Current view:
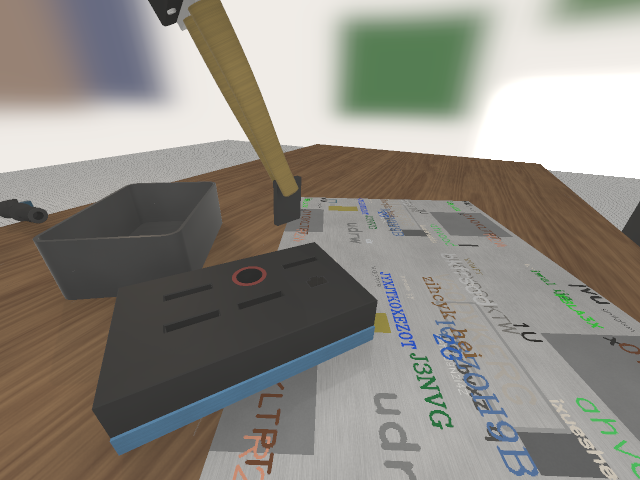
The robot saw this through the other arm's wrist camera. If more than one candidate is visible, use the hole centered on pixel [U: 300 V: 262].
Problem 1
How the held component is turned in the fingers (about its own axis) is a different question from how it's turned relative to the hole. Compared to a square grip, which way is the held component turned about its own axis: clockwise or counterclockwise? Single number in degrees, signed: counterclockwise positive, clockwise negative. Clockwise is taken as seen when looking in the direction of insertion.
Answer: +19
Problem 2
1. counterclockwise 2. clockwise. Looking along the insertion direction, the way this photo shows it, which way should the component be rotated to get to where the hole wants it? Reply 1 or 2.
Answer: 2
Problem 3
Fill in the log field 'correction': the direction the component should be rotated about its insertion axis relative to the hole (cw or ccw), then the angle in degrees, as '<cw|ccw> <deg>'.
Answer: cw 19
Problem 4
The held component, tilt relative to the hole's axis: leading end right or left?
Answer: left
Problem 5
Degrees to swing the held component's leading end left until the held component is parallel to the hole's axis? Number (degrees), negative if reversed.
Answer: -3
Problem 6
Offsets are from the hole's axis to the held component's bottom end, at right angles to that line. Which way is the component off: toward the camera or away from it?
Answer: Away from the camera, 51.9 mm.
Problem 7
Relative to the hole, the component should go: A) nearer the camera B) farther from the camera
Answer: A
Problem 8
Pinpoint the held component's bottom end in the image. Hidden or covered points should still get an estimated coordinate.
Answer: (287, 221)
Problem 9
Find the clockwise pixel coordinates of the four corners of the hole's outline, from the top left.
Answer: (281, 264), (314, 256), (318, 259), (284, 268)
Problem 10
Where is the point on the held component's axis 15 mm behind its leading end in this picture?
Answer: (287, 204)
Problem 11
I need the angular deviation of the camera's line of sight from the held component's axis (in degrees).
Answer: 65°
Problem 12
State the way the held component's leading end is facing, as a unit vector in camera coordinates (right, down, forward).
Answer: [-0.07, 0.88, 0.48]
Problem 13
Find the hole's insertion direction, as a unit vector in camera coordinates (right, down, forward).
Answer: [-0.02, 0.89, 0.46]
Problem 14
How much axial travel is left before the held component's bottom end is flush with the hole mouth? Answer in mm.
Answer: 9.2 mm
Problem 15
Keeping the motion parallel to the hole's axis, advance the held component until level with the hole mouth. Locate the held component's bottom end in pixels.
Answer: (287, 230)
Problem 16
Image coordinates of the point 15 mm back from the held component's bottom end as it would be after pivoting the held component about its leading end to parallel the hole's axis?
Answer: (286, 204)
